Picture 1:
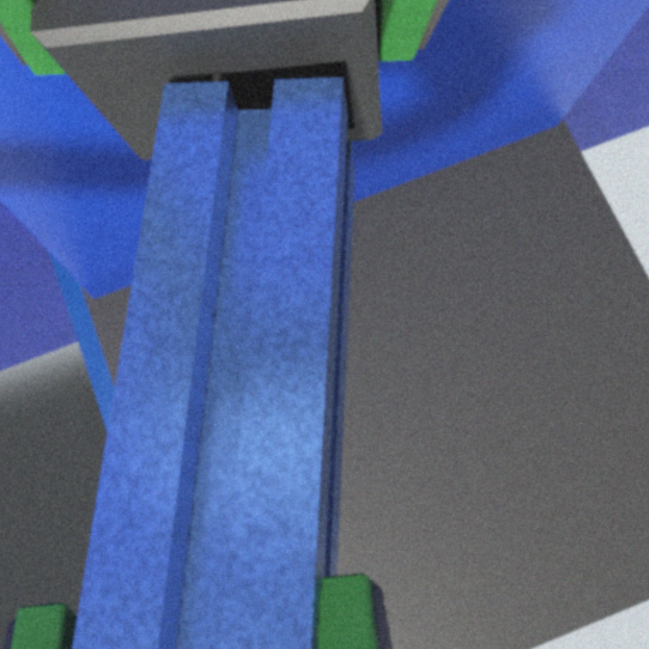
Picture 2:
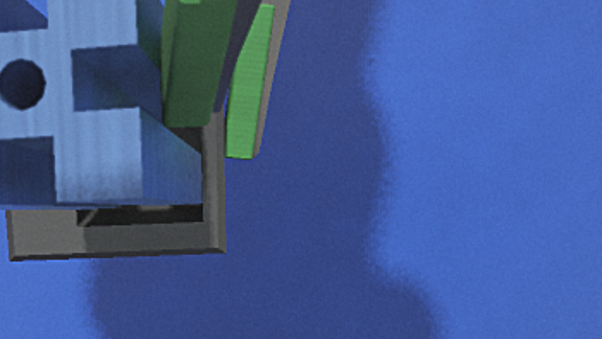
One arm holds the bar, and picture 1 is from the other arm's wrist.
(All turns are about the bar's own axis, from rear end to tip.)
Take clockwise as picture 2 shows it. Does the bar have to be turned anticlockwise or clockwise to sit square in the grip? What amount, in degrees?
0 degrees
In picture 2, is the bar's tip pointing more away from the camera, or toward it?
away
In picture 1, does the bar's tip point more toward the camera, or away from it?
away
